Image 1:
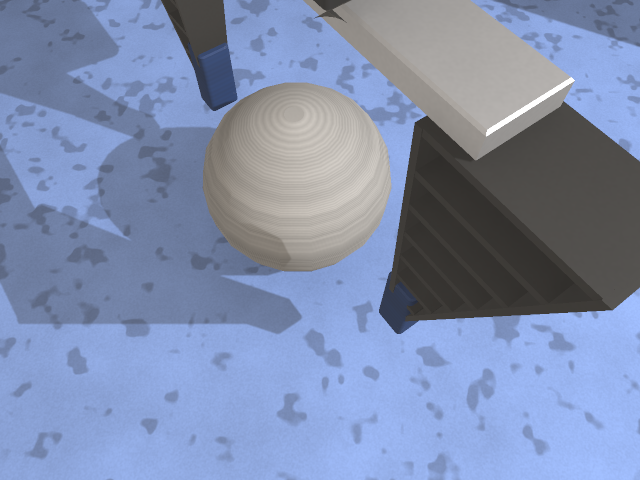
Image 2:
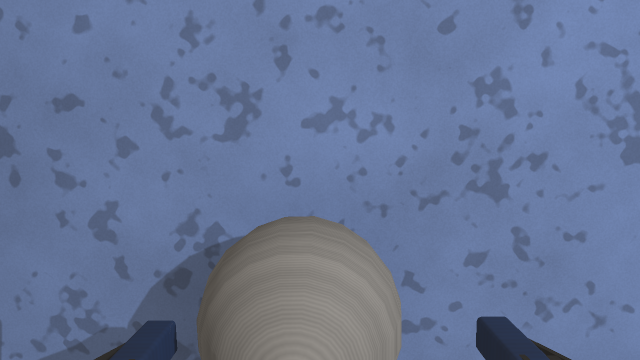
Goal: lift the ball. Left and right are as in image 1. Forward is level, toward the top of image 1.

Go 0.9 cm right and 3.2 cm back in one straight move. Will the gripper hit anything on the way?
Yes
